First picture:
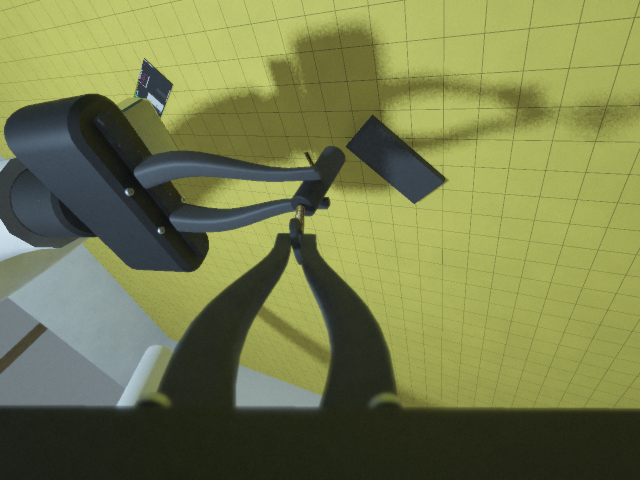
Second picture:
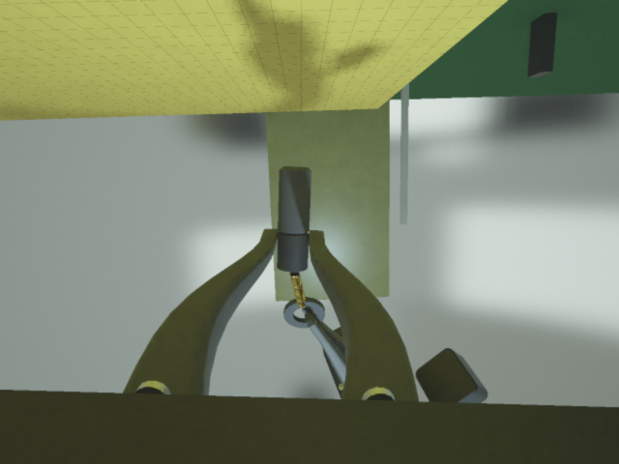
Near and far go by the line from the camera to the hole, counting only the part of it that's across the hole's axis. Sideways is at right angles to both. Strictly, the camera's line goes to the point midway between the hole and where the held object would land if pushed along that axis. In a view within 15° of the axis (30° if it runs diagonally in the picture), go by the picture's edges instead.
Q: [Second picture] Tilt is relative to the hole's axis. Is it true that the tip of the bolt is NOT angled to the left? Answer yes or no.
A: no

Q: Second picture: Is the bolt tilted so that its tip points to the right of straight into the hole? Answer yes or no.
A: no

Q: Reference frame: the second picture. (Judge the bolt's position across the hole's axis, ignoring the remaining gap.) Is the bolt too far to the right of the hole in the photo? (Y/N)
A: Y

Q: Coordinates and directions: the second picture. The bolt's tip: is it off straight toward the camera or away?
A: Toward, by 28°.

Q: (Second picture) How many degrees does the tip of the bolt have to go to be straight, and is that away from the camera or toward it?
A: 28°, away from the camera

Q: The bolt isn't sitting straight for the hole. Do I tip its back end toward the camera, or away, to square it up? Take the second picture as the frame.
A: Toward
